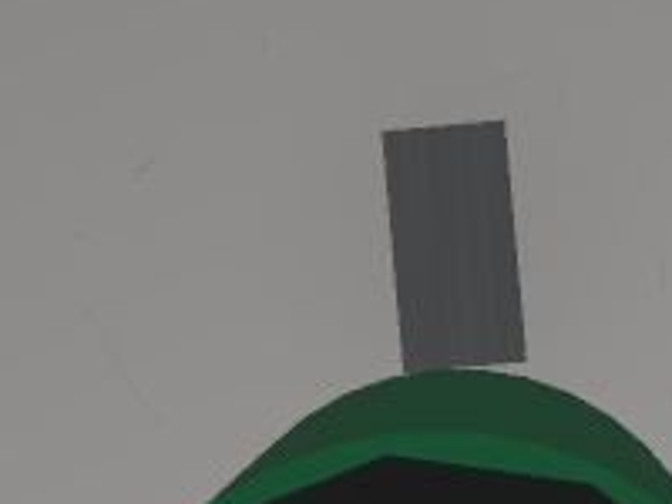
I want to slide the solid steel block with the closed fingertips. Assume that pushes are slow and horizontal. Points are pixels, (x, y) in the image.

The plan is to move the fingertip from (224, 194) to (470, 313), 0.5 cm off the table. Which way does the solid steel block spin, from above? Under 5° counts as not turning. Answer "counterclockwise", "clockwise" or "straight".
counterclockwise
